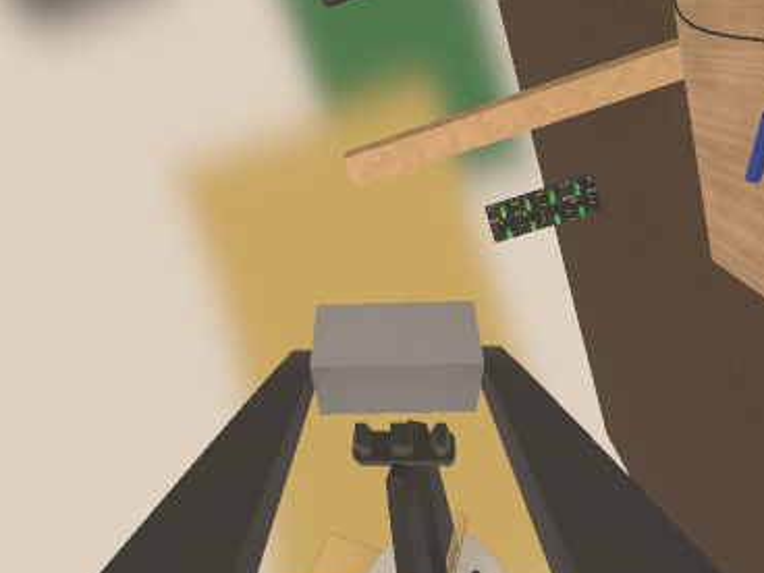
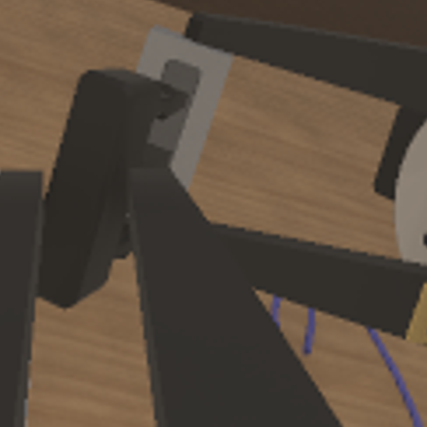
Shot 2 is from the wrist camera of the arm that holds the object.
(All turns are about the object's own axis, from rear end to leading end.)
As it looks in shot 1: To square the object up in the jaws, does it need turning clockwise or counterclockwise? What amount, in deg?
18.5 degrees clockwise

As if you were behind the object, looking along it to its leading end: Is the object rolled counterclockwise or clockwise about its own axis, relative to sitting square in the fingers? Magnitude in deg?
18.5 degrees clockwise

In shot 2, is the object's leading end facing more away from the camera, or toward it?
away

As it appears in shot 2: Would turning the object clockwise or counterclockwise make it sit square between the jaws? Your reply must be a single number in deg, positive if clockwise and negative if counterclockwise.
-18.5
